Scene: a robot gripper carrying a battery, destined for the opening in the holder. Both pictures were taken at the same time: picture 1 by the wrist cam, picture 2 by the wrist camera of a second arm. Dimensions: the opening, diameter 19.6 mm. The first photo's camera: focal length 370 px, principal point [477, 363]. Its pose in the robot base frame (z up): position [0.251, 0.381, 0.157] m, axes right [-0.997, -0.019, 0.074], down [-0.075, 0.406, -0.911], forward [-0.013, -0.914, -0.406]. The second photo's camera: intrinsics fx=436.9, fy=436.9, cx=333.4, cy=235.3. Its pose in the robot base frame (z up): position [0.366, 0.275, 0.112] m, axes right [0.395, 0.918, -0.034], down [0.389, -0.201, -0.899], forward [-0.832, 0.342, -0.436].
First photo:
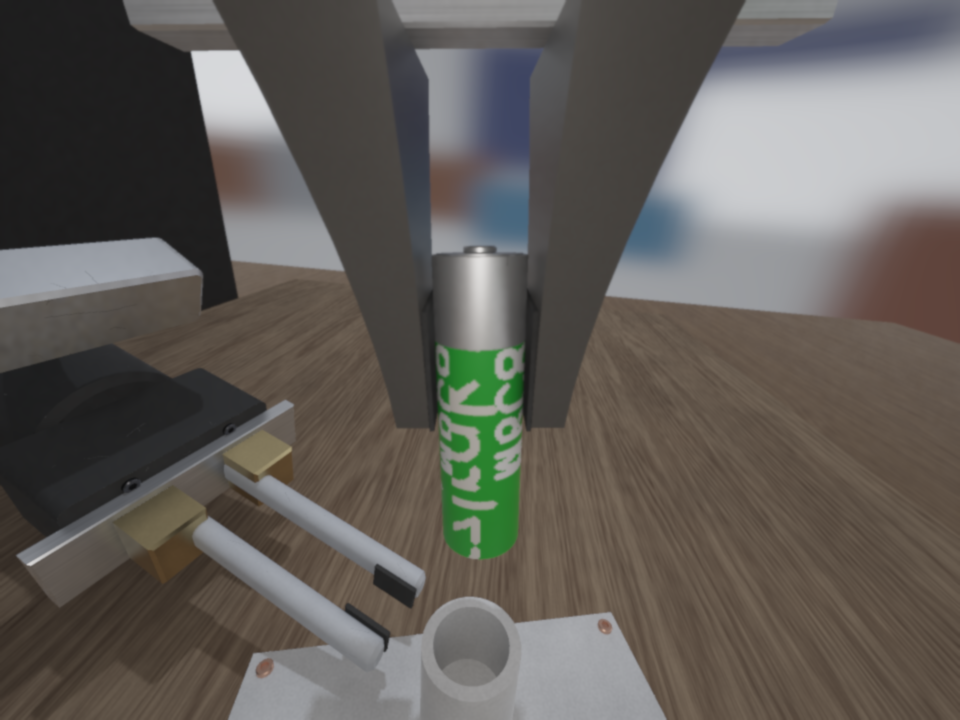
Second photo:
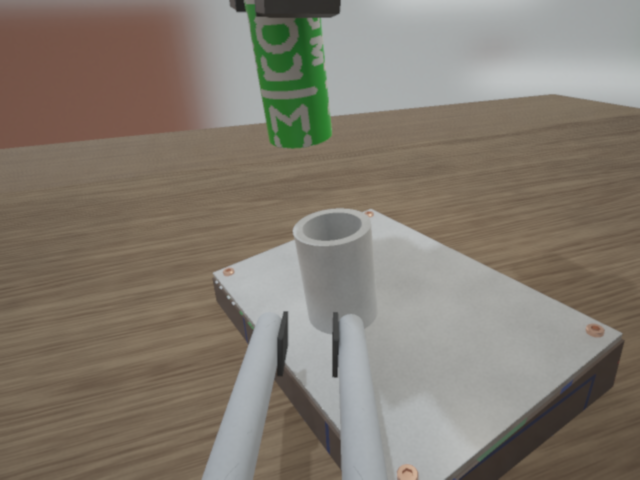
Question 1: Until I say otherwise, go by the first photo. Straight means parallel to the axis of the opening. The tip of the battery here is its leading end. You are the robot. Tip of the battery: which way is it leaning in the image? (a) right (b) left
a

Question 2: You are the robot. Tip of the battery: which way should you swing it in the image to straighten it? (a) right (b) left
b

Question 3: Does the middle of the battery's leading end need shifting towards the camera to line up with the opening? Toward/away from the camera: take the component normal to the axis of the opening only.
yes

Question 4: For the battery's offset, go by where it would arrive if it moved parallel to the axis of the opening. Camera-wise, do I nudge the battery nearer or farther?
nearer
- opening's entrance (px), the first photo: [471, 642]
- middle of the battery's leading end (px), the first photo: [480, 530]
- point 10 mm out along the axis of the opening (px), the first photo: [473, 614]
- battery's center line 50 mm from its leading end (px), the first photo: [480, 330]
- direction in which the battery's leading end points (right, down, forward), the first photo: [0.00, 0.95, 0.32]
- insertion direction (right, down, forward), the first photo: [-0.06, 0.95, 0.32]
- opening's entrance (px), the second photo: [332, 225]
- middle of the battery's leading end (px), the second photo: [300, 137]
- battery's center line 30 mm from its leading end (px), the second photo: [285, 23]
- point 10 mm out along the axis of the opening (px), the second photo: [328, 197]
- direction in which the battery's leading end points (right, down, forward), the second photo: [0.09, 0.84, 0.53]
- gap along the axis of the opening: 30.6 mm
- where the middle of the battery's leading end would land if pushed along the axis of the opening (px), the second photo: [315, 230]
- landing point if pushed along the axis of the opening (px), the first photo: [473, 620]
